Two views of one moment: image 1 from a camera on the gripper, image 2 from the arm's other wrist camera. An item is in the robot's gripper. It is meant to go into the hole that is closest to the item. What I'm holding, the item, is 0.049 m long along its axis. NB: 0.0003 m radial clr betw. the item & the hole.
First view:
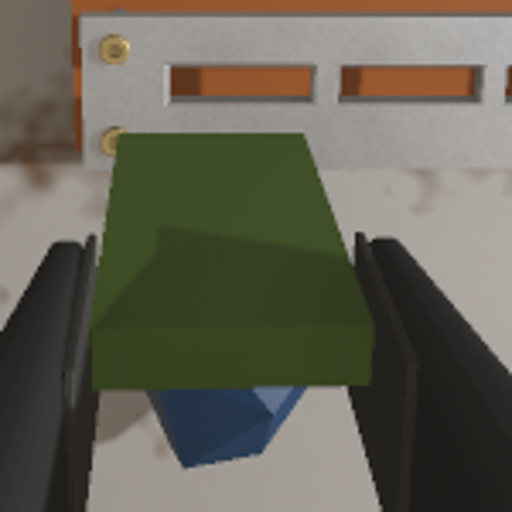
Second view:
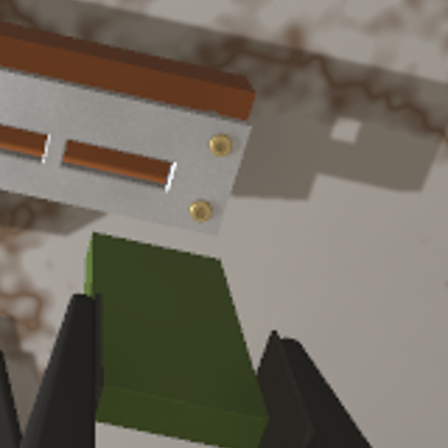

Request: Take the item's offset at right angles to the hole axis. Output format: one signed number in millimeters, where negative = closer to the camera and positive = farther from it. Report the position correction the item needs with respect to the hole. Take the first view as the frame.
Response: 3.9
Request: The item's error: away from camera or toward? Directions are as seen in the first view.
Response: Toward the camera.
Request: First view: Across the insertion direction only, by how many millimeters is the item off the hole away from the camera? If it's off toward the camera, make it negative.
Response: -3.9 mm
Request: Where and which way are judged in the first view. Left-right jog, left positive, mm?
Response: -6.0 mm
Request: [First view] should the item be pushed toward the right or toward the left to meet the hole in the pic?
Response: toward the right
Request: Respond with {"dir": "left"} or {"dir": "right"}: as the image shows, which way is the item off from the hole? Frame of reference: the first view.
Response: {"dir": "left"}
